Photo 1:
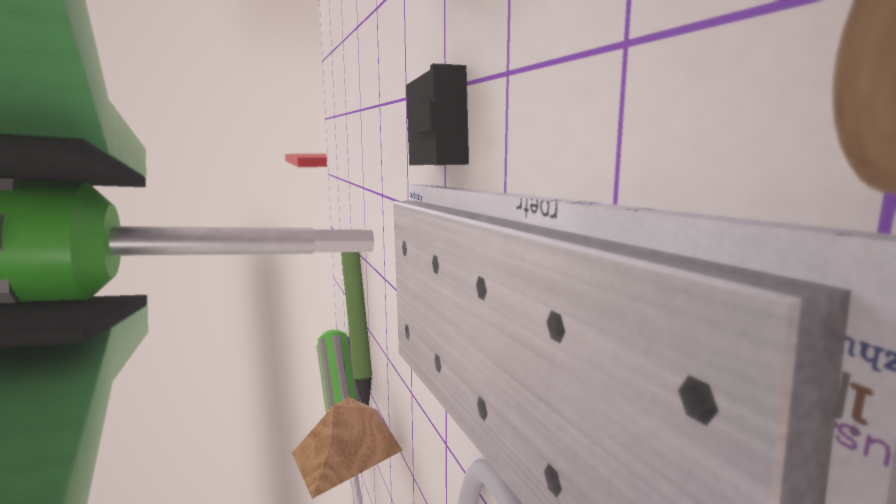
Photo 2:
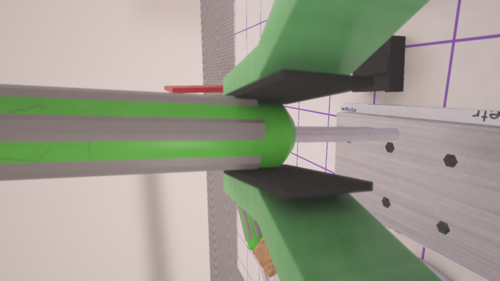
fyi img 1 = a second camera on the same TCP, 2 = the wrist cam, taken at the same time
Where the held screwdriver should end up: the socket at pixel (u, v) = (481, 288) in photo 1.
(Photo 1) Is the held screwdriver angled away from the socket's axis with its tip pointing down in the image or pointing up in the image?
Down
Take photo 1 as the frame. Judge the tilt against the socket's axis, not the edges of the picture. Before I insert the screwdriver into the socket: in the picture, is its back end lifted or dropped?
Lifted
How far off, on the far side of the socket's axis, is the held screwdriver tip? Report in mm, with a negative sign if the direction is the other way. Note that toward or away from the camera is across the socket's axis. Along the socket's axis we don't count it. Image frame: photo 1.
+3.8
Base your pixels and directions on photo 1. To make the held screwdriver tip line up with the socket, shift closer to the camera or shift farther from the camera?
Closer
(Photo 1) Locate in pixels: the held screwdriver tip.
(371, 240)
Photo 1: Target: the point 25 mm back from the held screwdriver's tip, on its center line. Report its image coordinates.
(213, 240)
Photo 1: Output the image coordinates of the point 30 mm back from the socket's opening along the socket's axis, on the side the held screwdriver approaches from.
(309, 308)
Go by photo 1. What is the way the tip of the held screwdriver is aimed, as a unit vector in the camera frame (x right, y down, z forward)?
[0.93, -0.01, 0.36]
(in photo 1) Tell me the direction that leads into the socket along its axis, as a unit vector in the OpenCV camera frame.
[0.93, -0.08, 0.36]
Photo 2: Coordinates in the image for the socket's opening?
(450, 160)
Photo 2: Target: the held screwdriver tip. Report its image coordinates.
(394, 134)
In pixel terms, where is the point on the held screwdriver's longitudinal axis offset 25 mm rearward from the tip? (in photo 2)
(328, 134)
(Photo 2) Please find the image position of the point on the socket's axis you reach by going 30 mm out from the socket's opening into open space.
(378, 171)
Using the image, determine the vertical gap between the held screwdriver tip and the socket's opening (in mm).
18.2
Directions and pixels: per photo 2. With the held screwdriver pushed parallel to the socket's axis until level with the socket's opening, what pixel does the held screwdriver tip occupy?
(435, 130)
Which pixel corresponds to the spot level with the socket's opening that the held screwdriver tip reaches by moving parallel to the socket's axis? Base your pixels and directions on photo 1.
(467, 233)
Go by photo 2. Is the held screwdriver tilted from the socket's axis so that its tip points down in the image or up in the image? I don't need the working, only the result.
Down
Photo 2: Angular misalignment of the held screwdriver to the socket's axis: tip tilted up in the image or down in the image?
Down
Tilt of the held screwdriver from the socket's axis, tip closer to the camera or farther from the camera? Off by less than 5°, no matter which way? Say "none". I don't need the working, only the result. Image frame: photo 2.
none
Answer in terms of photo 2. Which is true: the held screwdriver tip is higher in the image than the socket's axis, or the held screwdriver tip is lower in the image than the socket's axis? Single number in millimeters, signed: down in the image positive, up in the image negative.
-10.4
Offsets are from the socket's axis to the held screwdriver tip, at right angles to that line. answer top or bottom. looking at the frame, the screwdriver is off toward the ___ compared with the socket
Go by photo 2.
top
